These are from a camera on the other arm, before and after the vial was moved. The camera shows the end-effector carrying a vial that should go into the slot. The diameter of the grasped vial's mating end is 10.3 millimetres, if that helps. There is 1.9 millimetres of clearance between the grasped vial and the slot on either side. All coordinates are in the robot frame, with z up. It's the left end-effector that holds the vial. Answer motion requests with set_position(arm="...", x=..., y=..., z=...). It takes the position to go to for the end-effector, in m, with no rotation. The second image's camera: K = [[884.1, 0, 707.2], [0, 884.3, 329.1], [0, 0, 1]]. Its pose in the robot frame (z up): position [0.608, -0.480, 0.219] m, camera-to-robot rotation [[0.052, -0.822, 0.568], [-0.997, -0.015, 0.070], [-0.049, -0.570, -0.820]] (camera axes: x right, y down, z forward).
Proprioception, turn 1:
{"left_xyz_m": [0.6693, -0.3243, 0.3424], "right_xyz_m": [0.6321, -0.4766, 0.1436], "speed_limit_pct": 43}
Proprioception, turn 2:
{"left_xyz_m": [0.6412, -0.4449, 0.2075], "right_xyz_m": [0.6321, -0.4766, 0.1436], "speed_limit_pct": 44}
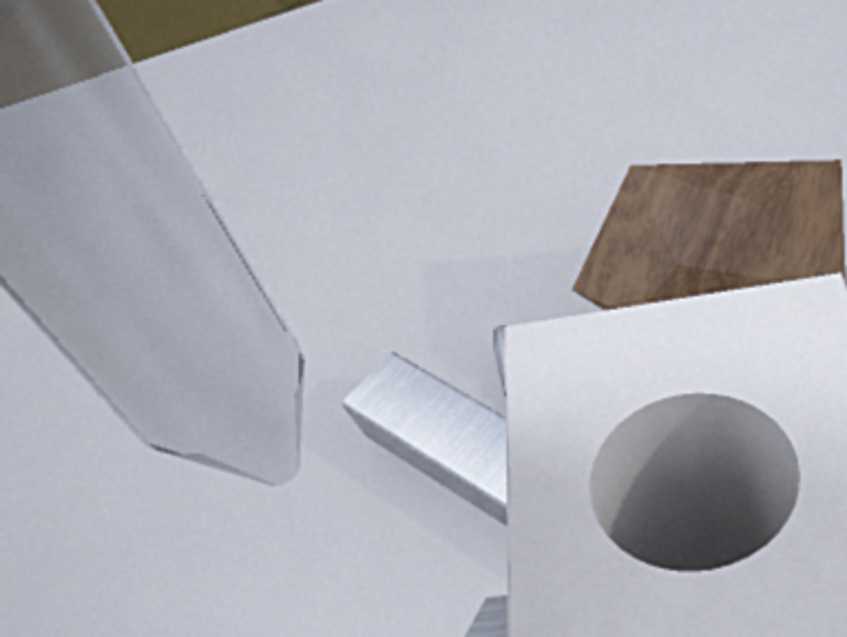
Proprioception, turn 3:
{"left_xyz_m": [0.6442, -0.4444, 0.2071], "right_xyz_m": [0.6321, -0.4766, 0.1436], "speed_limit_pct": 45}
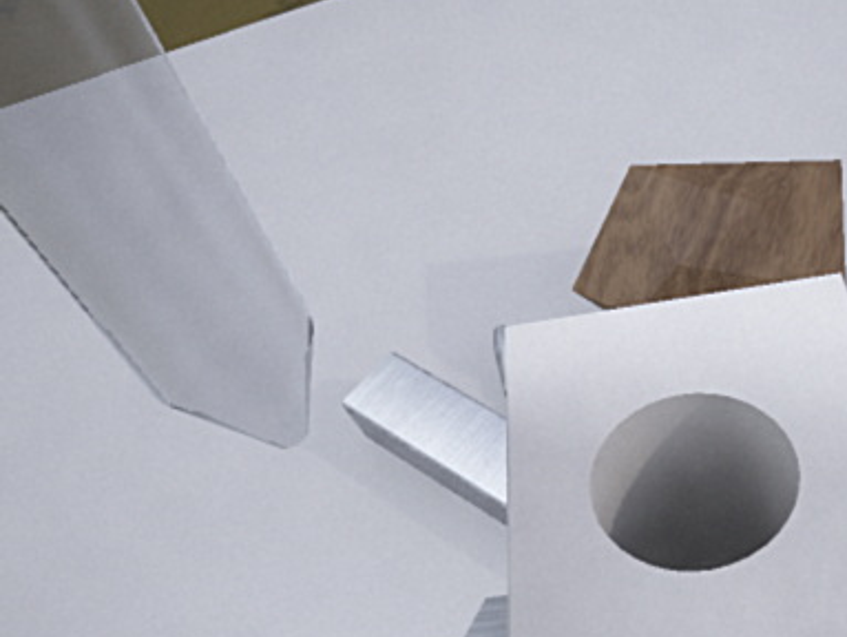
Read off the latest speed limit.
45%
